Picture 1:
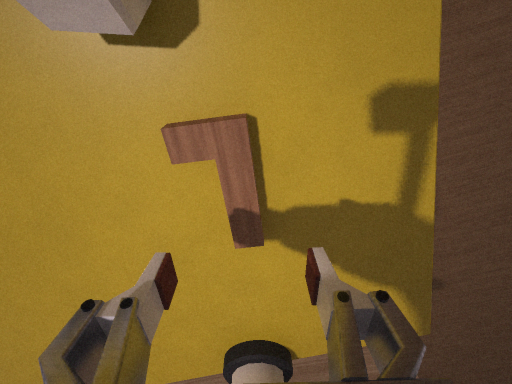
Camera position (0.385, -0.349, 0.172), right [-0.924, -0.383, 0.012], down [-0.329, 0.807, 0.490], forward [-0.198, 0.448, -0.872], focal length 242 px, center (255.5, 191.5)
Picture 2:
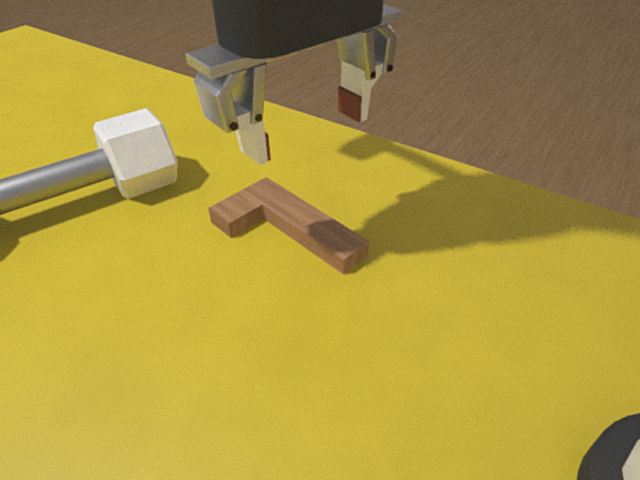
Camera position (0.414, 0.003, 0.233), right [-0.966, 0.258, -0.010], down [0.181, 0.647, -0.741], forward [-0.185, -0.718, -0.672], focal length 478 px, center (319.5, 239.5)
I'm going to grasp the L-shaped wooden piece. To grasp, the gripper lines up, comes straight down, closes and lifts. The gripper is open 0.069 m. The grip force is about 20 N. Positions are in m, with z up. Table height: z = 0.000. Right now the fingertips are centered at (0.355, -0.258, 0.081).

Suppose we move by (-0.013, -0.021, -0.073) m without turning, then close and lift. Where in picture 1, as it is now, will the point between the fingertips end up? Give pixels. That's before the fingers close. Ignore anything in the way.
(269, 178)

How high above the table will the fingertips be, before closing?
0.008 m

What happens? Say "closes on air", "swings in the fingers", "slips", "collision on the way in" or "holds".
collision on the way in

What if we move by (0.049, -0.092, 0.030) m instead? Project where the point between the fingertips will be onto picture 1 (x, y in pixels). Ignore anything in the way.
(172, 10)

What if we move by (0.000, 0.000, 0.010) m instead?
(239, 279)

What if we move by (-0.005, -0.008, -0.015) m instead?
(254, 236)

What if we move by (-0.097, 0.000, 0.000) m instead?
(390, 307)

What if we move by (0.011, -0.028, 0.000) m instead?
(239, 217)

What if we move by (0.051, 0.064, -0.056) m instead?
(155, 249)

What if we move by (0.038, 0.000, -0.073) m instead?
(197, 178)

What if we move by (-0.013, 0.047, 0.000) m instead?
(233, 321)
